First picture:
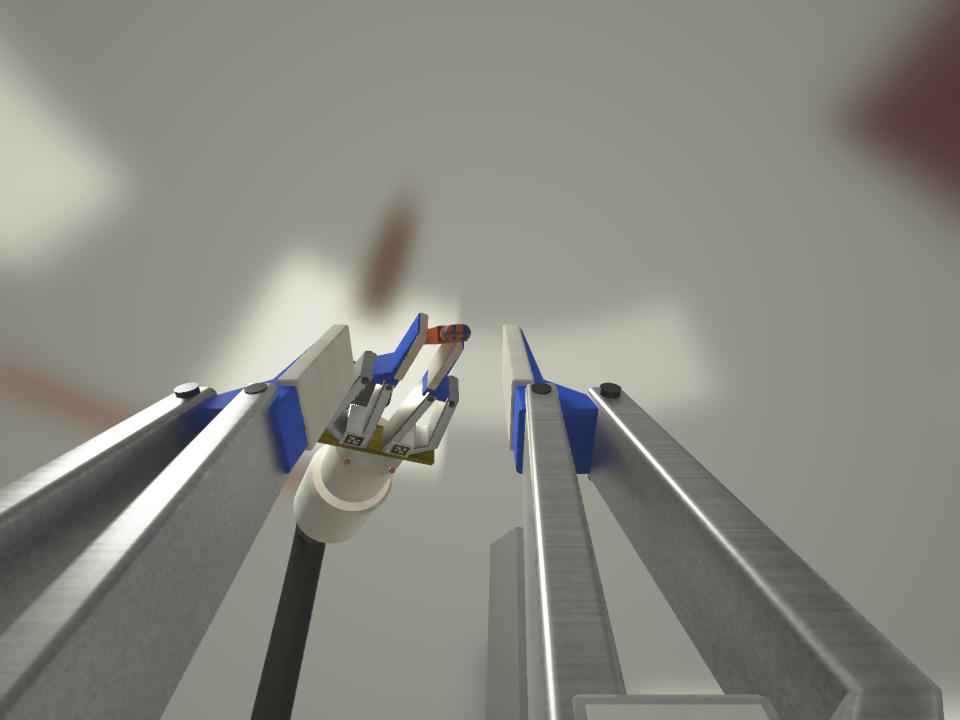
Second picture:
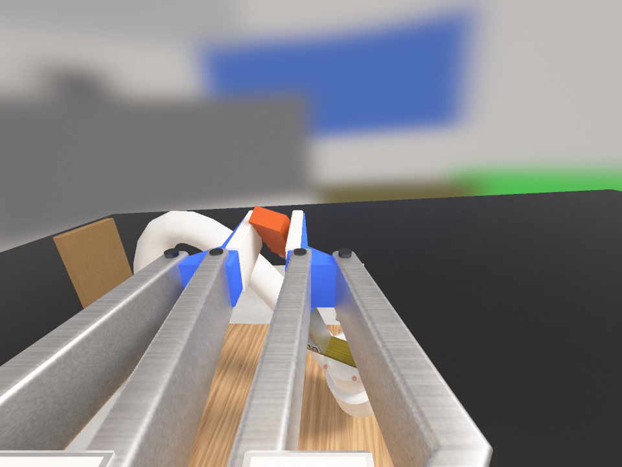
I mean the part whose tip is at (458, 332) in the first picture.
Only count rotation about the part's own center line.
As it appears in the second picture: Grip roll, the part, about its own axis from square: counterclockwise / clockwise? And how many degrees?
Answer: clockwise, 20 degrees
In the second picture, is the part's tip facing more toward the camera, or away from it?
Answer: away
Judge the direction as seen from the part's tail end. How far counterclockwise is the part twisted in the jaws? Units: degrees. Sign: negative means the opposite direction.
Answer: -20
